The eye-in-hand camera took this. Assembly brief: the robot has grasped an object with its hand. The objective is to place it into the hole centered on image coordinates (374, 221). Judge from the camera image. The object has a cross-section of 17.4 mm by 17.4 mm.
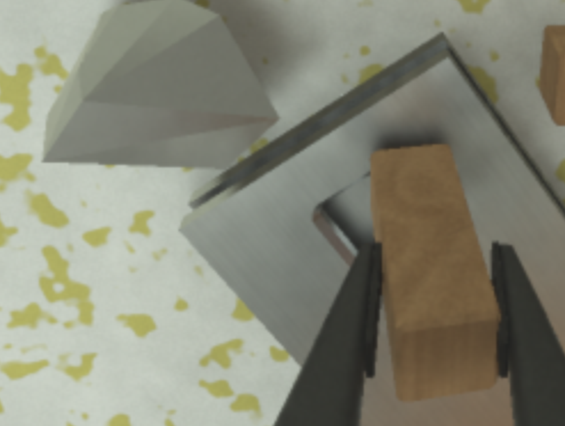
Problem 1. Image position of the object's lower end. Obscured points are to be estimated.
[410, 177]
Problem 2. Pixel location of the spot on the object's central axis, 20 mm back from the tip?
[425, 247]
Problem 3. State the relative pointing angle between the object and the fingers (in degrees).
10
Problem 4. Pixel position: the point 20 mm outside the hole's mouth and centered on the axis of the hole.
[375, 286]
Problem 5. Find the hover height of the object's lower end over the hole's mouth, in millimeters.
3.3
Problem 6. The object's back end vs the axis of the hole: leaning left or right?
right
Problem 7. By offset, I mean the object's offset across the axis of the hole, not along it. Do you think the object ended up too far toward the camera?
Yes
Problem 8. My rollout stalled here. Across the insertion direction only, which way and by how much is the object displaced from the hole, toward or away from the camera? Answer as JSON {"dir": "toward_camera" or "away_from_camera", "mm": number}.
{"dir": "toward_camera", "mm": 12.6}
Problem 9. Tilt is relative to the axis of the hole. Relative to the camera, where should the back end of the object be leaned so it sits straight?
Toward the camera
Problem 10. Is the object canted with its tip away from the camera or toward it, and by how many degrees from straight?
Tip toward the camera, 7°
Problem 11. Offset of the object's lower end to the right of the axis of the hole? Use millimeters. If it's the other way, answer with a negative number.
8.3
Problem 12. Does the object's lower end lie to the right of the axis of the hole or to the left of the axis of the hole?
right
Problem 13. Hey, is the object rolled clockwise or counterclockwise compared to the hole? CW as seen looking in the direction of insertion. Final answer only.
clockwise
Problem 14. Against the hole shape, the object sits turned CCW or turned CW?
CW
